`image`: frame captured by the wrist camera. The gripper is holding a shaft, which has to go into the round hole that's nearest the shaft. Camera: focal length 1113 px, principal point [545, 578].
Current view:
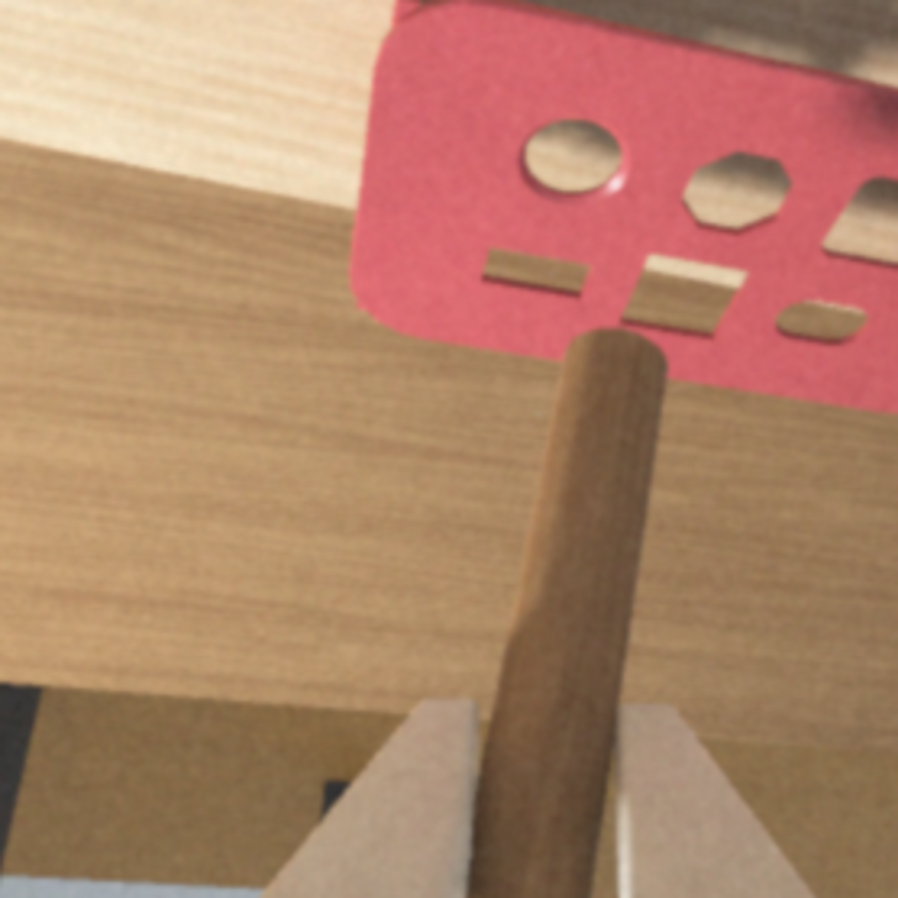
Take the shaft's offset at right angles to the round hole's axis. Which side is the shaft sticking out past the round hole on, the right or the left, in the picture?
right
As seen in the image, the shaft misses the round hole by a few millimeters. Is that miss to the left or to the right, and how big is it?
To the right, 5.8 mm
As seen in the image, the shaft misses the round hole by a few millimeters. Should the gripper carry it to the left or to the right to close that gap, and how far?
To the left, 5.8 mm
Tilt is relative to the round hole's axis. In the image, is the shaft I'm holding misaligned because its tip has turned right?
Yes
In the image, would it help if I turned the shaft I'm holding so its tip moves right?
No
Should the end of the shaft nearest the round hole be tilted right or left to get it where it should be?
left
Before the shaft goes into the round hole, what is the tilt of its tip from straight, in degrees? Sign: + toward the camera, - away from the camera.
-2.0°
